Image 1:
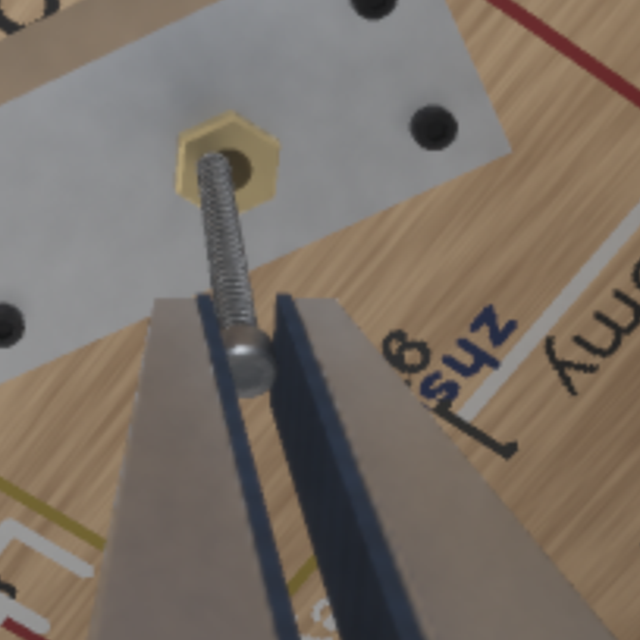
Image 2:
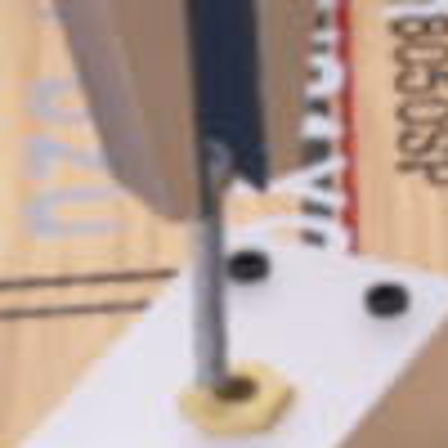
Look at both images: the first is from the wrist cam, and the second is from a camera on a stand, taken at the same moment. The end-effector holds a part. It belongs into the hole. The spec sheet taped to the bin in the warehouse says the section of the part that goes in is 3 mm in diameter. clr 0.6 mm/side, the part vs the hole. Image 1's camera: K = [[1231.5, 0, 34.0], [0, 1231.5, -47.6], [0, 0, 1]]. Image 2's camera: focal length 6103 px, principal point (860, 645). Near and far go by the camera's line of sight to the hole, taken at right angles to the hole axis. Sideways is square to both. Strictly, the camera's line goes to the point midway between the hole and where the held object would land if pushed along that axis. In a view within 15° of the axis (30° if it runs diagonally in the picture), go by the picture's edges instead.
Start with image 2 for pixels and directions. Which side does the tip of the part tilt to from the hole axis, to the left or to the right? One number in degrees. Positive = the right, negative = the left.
-3
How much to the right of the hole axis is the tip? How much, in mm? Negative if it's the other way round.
-1.9
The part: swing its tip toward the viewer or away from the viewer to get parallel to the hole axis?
Toward
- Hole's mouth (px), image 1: (228, 170)
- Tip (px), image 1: (212, 165)
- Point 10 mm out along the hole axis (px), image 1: (247, 220)
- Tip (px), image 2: (211, 379)
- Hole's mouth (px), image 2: (235, 389)
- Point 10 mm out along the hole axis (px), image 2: (225, 291)
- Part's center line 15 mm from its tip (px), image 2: (208, 251)
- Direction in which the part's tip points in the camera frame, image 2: [-0.06, 0.67, 0.74]
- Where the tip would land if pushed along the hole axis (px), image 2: (212, 391)
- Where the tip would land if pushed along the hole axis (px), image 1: (210, 159)
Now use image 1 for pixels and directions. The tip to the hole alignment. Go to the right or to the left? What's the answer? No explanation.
Right
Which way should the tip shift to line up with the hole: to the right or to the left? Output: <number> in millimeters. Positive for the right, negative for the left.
1.2
